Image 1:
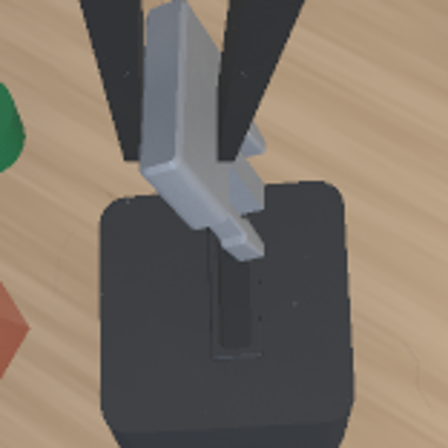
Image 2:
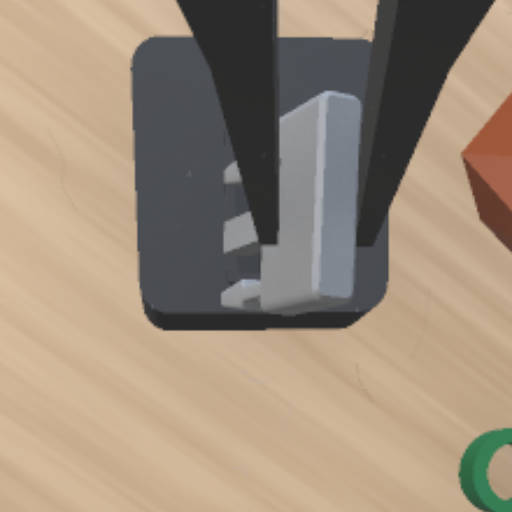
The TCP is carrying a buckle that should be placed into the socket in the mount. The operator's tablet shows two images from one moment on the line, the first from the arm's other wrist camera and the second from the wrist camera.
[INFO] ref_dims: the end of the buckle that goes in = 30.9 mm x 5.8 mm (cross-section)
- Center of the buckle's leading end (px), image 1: [252, 200]
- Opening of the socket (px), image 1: [233, 282]
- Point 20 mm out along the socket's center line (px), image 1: [230, 241]
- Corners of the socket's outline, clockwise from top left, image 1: [216, 219], [247, 216], [252, 347], [220, 349]
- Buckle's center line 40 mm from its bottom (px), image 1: [169, 93]
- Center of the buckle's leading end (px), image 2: [235, 239]
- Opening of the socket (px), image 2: [251, 199]
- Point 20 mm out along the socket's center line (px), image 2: [258, 173]
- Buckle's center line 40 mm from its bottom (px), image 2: [330, 202]
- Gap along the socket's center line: 15 mm
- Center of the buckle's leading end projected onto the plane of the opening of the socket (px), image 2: [231, 254]
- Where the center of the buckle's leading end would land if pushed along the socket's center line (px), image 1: [253, 233]

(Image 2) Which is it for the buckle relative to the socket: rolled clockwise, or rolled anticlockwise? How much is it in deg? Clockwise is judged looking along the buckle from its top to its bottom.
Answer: Clockwise, 3°

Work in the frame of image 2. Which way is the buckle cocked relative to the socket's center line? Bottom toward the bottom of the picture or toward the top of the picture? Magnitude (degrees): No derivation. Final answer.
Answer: Up, 2°

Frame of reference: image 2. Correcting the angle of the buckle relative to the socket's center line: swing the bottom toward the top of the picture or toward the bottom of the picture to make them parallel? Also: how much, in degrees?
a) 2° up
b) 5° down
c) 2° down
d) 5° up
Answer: c

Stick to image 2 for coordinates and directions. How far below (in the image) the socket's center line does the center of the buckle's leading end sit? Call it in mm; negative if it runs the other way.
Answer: 12

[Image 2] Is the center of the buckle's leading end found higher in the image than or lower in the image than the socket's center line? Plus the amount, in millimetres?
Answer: Lower, 12 mm

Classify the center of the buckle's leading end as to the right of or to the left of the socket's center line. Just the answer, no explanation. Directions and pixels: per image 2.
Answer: Left
